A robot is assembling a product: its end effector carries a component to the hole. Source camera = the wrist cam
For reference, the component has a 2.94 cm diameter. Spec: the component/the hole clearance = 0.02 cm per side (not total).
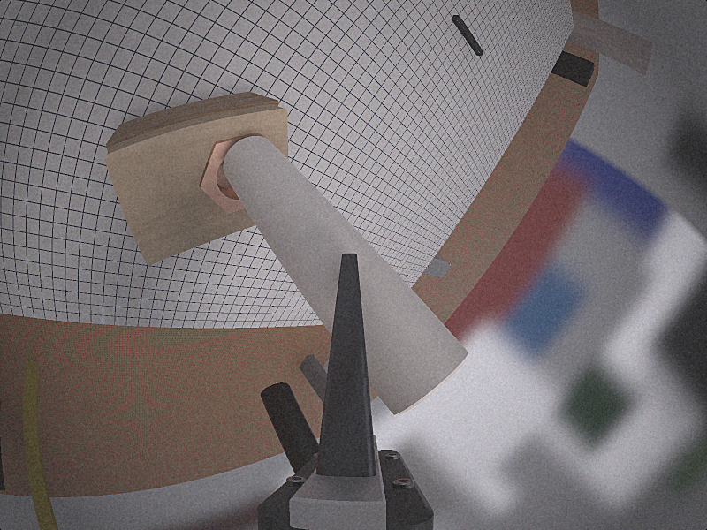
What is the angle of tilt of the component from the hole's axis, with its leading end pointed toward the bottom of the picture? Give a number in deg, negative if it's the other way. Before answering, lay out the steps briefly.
Leading end at (250, 161)
50 mm back along its center line: (294, 218)
If it were straight, that would be at (289, 202)
The difference has a component of 18.4 px toward the bottom of the picture
At about 2.09 px/mm, that's 18.4 / 2.09 = 8.8 mm
Its back end leans asin(8.8 / 50) = 10° that way, so its leading end points toward the top of the picture
Answer: -10

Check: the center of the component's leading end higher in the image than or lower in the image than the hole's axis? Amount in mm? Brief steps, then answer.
Leading end at (250, 161), hole at (242, 175)
Gap along the axis ≈ 4.7 mm
Pushed straight in, it lands at (247, 159)
Its miss has a component of 13.7 px toward the top of the picture
Scale that way ≈ 1.66 px/mm
Offset = 13.7 / 1.66 = 8.3 mm
Answer: 8.3 mm higher

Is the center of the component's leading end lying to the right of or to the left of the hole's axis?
right

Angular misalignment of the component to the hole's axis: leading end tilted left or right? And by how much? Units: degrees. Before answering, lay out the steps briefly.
Leading end at (250, 161)
50 mm back along its center line: (294, 218)
If it were straight, that would be at (289, 202)
The difference has a component of 3.2 px right
At about 2.45 px/mm, that's 3.2 / 2.45 = 1.3 mm
Its back end leans asin(1.3 / 50) = 1° that way, so its leading end points left
Answer: 1 degree left

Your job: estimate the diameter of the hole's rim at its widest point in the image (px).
55

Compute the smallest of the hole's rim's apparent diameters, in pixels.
47

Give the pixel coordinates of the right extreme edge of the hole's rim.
(267, 166)

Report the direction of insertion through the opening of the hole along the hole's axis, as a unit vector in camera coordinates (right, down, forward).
[-0.58, -0.59, 0.55]

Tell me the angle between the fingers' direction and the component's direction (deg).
37

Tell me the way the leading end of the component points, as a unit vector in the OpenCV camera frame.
[-0.60, -0.69, 0.41]

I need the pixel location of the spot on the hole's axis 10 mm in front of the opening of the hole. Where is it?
(248, 181)
